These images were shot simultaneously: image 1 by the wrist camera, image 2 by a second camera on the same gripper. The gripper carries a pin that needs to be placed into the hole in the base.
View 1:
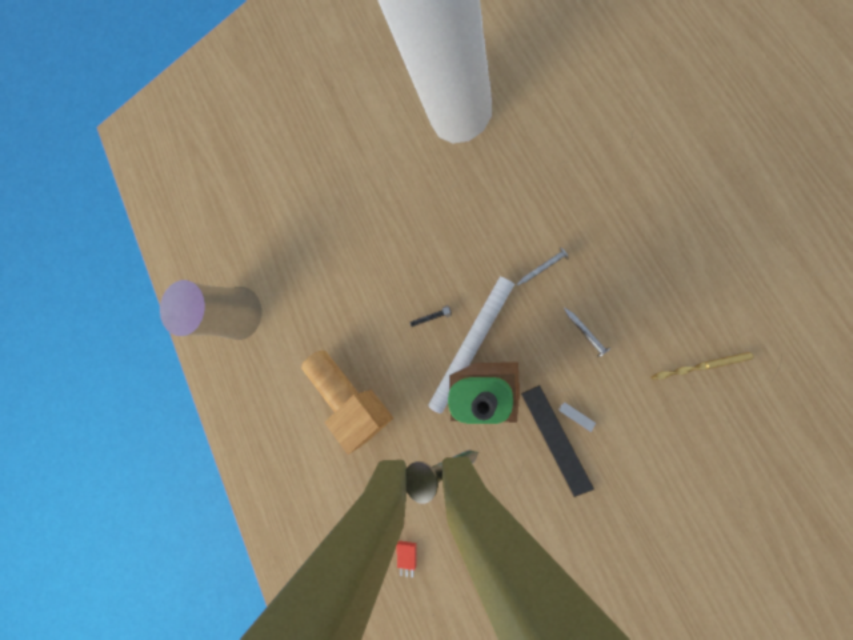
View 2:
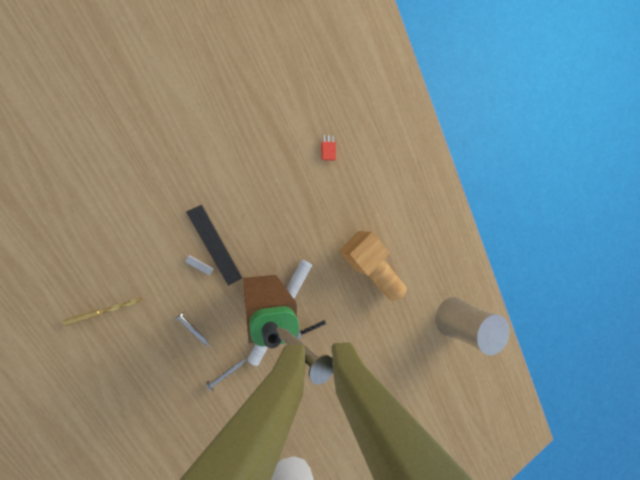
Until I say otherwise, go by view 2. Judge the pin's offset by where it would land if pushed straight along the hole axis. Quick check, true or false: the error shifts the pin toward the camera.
True
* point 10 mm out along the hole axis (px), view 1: (480, 412)
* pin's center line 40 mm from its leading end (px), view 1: (428, 477)
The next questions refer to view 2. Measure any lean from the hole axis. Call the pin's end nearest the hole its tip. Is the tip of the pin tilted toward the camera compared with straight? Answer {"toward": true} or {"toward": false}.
{"toward": true}
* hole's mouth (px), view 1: (482, 408)
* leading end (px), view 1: (477, 452)
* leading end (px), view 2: (277, 328)
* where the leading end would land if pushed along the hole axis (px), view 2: (272, 316)
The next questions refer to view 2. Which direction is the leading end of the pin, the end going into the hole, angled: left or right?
left
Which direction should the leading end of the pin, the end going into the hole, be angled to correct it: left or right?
right
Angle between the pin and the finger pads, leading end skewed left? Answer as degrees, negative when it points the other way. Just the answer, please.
32
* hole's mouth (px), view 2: (273, 339)
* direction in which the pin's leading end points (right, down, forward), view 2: [-0.54, -0.11, 0.83]
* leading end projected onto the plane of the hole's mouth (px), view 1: (483, 440)
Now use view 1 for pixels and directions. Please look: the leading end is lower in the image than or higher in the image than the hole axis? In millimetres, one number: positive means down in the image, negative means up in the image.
14.9
